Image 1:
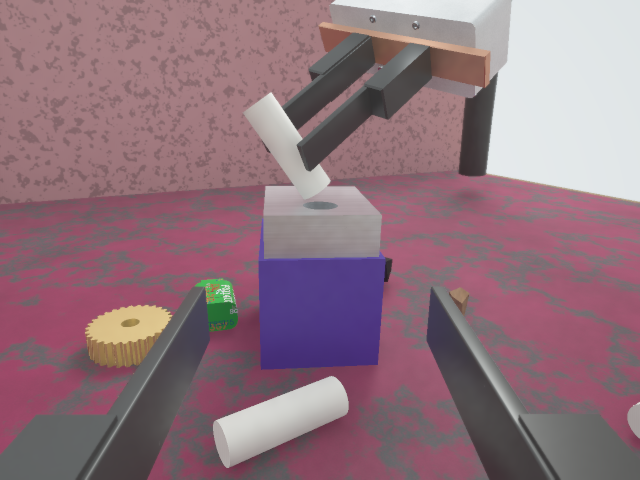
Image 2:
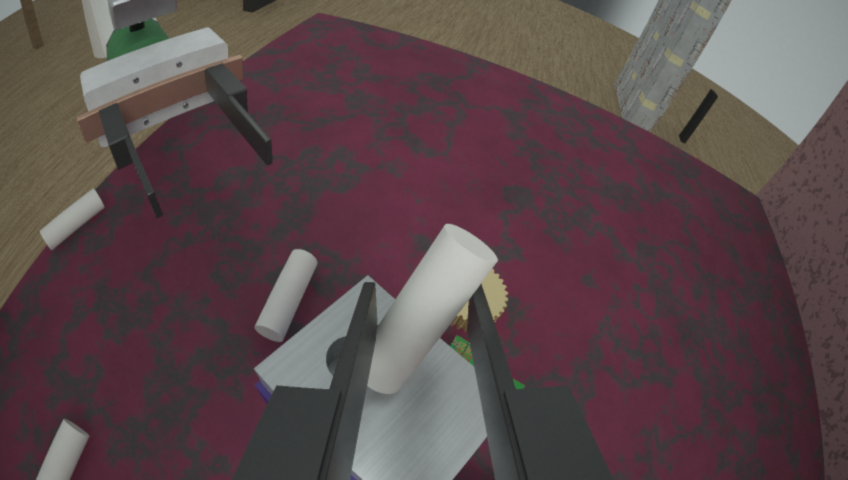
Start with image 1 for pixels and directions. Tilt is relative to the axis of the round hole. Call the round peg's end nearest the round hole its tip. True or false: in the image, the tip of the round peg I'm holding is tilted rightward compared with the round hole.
True

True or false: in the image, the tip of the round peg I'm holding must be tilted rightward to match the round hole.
False

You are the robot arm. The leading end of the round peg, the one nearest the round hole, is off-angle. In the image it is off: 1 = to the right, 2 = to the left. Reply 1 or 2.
1

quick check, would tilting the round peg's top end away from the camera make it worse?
no

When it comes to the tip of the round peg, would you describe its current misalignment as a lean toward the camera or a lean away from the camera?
Away

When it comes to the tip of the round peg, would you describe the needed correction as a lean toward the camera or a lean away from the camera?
Toward

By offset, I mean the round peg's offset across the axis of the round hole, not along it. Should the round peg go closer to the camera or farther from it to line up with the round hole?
Closer

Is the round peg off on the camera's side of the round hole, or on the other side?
the other side

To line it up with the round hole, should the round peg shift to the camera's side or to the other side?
the camera's side

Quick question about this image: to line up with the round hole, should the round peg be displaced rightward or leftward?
It should be displaced rightward.

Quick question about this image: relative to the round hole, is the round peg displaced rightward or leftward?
It's displaced leftward.
